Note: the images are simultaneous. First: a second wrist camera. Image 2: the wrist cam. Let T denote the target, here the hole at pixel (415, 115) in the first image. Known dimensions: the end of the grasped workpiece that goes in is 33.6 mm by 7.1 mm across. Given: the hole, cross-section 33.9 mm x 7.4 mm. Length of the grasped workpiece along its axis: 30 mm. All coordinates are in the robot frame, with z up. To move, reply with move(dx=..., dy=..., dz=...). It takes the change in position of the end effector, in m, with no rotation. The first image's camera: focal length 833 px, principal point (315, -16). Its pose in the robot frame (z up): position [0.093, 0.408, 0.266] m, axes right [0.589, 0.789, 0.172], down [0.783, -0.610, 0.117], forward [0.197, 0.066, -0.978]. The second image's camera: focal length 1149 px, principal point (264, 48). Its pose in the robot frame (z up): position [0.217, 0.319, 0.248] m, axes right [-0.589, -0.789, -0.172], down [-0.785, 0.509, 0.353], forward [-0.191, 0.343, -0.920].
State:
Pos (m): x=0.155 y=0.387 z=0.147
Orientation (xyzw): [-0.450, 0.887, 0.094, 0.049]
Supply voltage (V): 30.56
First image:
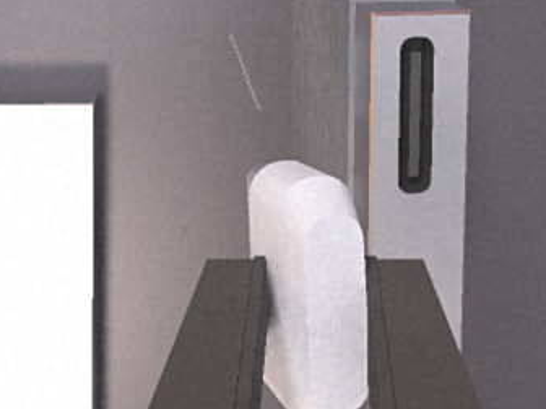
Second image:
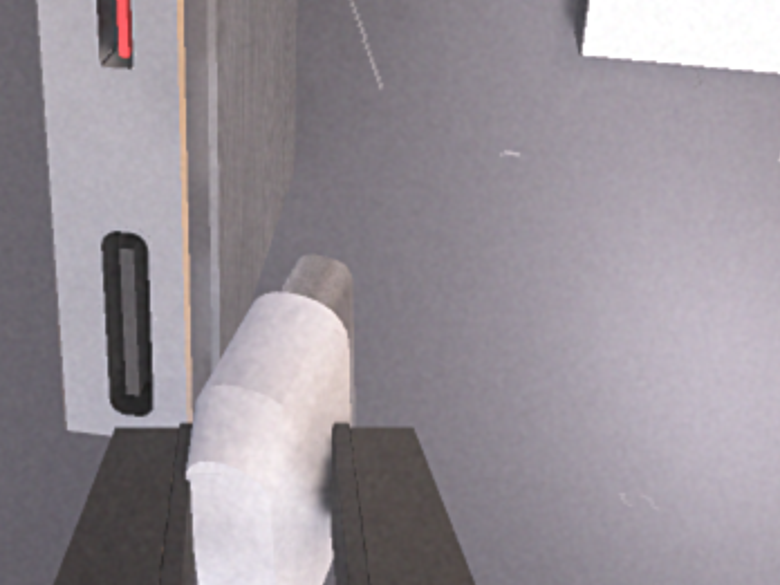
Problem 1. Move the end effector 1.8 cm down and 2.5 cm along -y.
move(dx=0.000, dy=-0.025, dz=-0.018)
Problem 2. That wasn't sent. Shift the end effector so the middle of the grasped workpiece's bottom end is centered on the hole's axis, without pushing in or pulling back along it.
move(dx=0.007, dy=0.037, dz=0.000)
